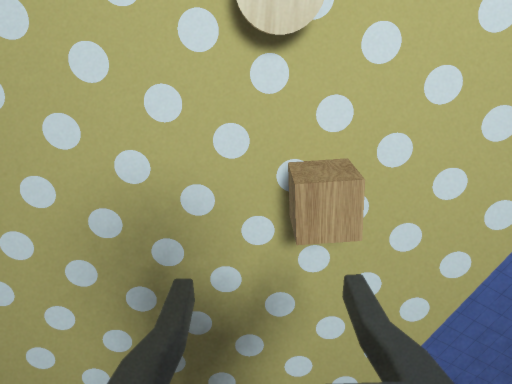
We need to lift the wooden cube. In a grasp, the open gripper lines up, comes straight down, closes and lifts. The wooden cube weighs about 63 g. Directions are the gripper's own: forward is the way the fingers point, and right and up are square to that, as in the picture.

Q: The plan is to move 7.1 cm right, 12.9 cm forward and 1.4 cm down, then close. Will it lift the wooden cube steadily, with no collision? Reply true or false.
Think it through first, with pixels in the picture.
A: Open fingertips: (311, 197) and (394, 195)
Their height above the table: 1.9 cm
Way in: a finger hits the wooden cube at (305, 220).
Answer: false
